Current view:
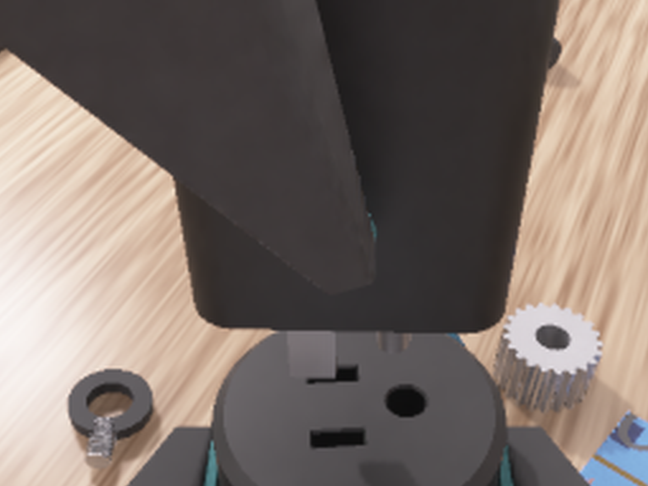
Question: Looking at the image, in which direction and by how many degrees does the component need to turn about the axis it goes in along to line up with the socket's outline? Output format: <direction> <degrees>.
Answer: counterclockwise 6

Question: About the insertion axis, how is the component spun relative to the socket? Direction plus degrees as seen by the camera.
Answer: CW 6°

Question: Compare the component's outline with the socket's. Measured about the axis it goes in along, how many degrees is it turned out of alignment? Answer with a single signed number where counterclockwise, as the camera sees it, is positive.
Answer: -6 degrees

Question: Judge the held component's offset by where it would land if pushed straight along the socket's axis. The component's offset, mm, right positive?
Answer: -2.7 mm

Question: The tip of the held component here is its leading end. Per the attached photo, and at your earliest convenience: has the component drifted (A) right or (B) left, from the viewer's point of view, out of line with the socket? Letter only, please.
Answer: B

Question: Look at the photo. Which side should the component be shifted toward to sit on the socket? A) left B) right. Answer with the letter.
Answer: B
